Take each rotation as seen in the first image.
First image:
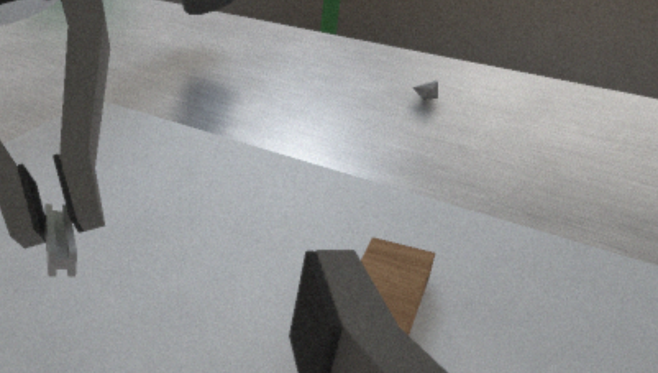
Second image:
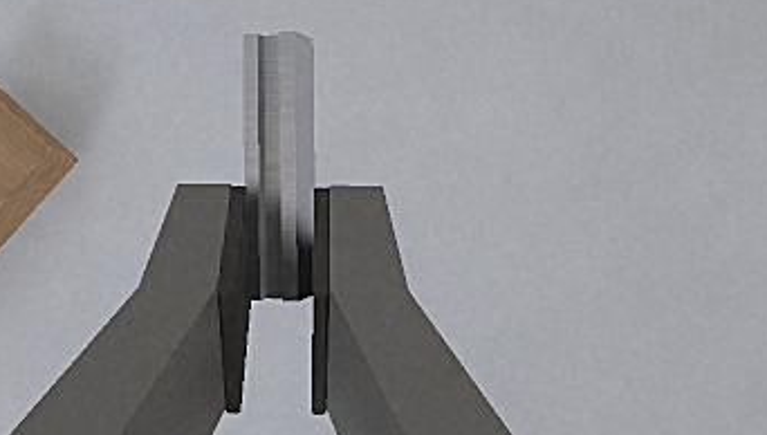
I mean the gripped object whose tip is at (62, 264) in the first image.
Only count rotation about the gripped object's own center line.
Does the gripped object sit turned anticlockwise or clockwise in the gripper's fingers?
clockwise
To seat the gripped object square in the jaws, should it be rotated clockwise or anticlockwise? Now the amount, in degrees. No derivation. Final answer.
anticlockwise, 20°
